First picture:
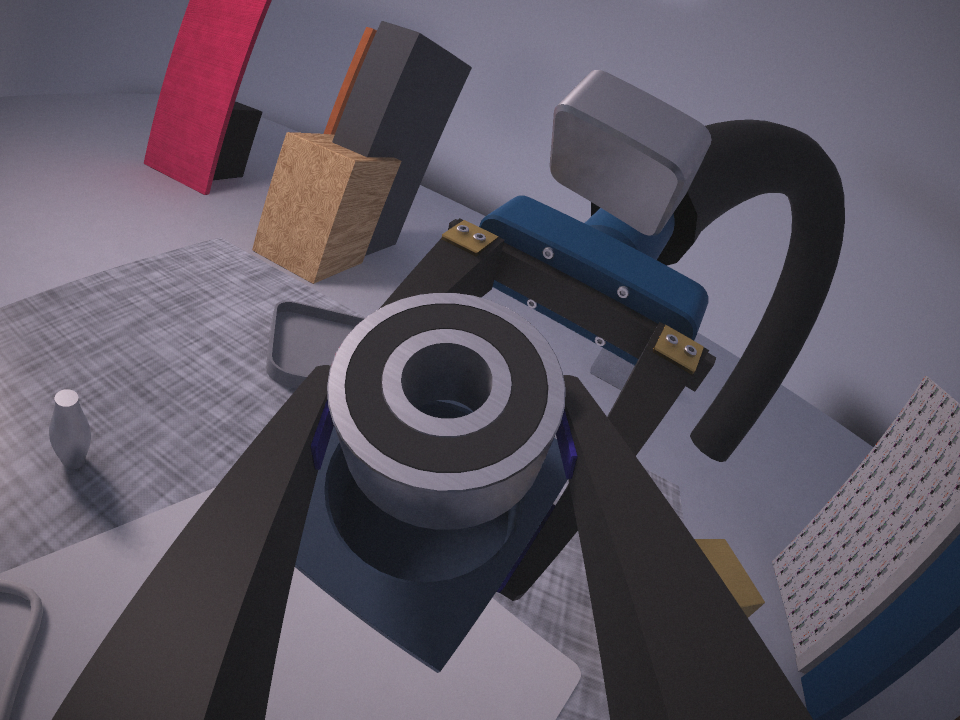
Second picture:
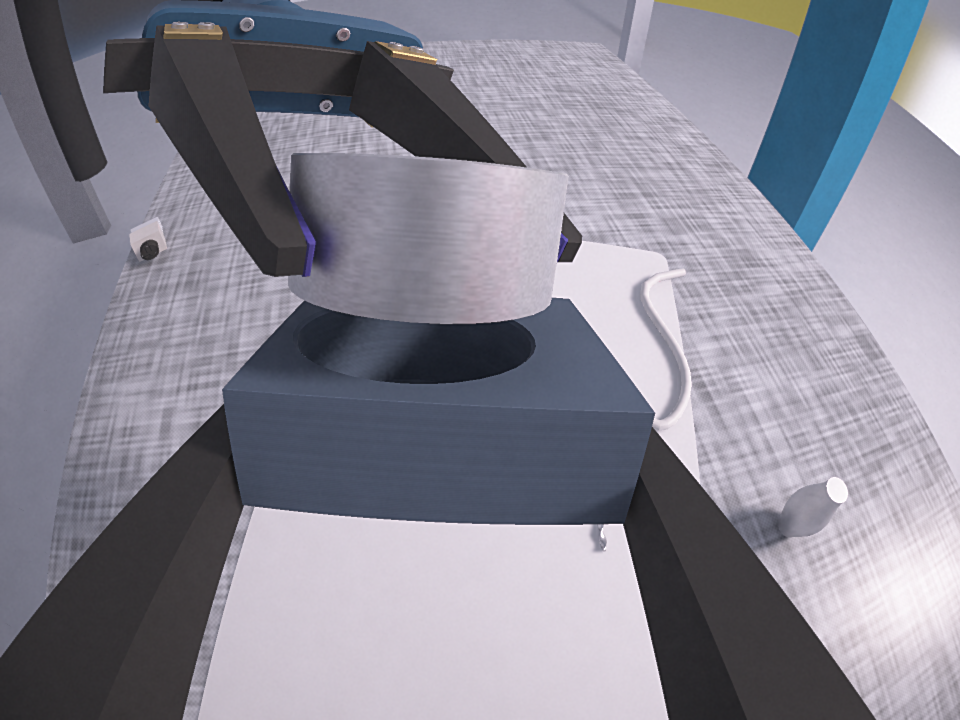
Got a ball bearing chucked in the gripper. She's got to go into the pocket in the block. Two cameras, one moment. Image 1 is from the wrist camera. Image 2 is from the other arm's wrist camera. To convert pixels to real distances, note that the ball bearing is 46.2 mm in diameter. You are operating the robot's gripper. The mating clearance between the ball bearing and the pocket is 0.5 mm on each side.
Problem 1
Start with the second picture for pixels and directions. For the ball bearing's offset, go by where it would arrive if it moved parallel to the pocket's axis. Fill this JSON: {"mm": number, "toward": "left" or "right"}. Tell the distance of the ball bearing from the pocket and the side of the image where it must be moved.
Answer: {"mm": 0.7, "toward": "left"}
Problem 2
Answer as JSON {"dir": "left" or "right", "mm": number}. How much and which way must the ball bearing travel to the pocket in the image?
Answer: {"dir": "left", "mm": 0.7}
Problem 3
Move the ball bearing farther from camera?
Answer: Yes
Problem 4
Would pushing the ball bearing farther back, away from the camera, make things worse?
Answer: No
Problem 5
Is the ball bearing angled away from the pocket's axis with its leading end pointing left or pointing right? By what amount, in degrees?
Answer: left, 1 degree
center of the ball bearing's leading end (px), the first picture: [444, 432]
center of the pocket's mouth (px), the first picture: [424, 485]
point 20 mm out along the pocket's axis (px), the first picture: [425, 449]
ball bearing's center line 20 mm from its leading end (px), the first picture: [446, 383]
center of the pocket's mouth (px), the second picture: [414, 331]
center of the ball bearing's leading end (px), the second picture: [420, 282]
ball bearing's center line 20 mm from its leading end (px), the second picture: [429, 168]
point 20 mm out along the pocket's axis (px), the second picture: [419, 232]
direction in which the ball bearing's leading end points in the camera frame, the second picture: [-0.10, 0.92, 0.37]
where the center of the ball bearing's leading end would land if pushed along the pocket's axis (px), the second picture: [417, 348]
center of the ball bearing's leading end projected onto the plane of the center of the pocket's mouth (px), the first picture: [442, 456]
